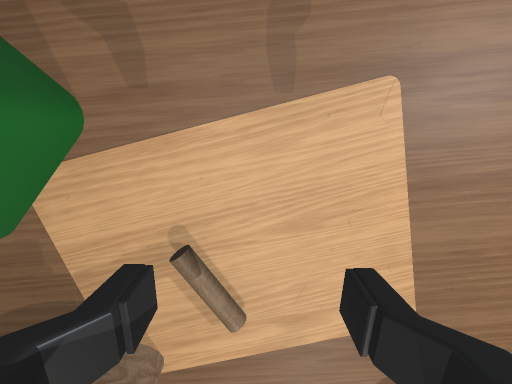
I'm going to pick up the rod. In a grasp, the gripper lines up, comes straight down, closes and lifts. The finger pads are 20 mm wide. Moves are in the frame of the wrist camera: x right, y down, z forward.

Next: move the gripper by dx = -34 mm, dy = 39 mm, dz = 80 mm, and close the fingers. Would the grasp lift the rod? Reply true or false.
false

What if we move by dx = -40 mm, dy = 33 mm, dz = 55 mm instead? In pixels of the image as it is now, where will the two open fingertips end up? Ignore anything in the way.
[130, 303] and [246, 305]

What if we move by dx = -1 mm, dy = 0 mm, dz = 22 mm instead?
[173, 267] and [323, 270]

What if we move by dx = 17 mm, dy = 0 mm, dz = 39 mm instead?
[217, 257] and [346, 259]

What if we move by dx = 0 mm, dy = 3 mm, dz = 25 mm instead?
[177, 271] and [323, 273]

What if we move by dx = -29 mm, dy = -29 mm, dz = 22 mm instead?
[116, 209] and [266, 212]

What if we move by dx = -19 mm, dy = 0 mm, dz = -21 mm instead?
[59, 316] and [303, 319]
